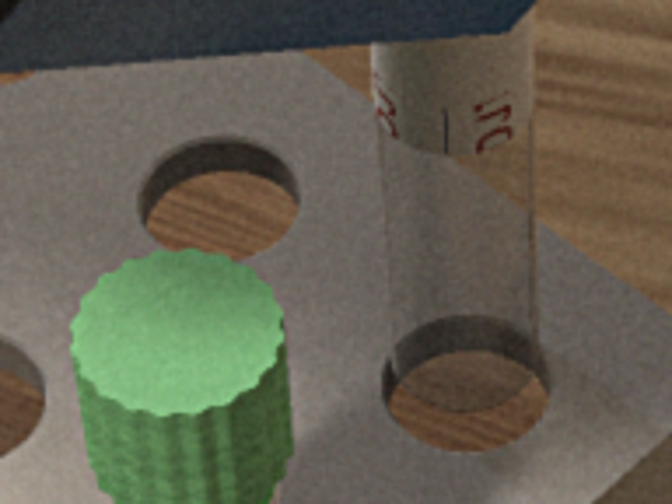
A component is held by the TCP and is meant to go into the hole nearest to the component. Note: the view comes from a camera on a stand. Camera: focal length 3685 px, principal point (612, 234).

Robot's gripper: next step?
Swing the component's rear end 4 degrees to the near side, pivoting on its tip. Move the component 1.9 mm to the near side. Then push it straight in.
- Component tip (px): (465, 361)
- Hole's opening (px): (468, 382)
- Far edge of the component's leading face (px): (464, 313)
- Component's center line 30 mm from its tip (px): (455, 119)
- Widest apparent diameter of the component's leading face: 133 px
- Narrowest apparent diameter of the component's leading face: 98 px
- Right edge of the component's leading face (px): (531, 359)
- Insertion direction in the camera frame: [-0.01, 0.64, 0.77]
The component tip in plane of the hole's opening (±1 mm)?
Yes
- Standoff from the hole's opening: 0.6 mm
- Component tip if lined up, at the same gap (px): (468, 378)
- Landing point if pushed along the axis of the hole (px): (465, 365)
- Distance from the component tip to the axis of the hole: 1.9 mm
